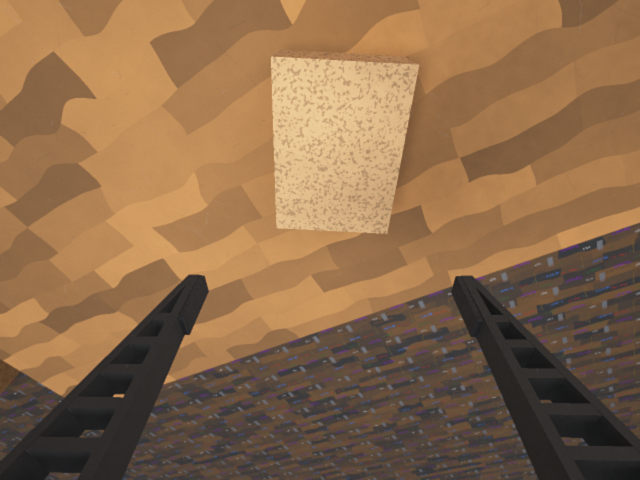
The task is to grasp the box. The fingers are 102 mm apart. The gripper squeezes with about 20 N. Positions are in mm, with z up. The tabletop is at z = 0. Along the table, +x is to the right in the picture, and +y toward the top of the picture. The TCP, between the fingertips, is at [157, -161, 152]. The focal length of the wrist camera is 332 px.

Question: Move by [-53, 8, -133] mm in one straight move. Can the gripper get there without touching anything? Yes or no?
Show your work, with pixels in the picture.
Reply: Path of the gripper's tip: [328, 283] to [257, 154]
Height above the table: 152 mm to 20 mm
After 115 mm, a finger hits the box at [344, 163].
Answer: No

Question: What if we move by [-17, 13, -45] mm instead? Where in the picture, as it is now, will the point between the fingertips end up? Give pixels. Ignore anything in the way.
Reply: [294, 204]

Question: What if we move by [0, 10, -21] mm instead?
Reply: [328, 235]

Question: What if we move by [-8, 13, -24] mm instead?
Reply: [311, 225]

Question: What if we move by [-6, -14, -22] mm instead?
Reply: [316, 275]
